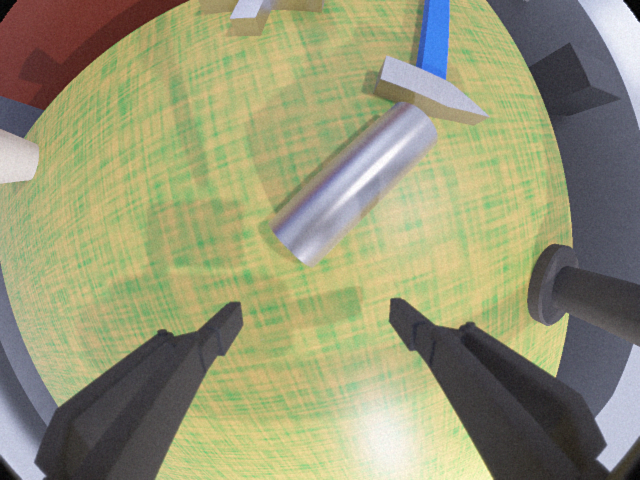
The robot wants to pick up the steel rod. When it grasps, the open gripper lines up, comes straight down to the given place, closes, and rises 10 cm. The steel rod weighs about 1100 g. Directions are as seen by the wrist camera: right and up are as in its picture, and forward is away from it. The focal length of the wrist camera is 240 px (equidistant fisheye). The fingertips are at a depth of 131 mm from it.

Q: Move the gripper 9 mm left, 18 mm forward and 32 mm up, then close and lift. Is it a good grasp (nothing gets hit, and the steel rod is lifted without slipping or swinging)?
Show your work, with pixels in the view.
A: Open fingertips: (236, 256) and (369, 253)
Their height above the table: 19 mm
Way in: clear.
The fingers overlap it by 20 mm from their tips.
They meet a corner or a slope.
That's too steep for friction to hold.
Answer: No

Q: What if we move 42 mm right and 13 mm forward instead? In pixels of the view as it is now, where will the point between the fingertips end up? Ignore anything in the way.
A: (382, 306)

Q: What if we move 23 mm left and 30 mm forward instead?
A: (283, 300)

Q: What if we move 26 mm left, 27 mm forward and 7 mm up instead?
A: (277, 291)
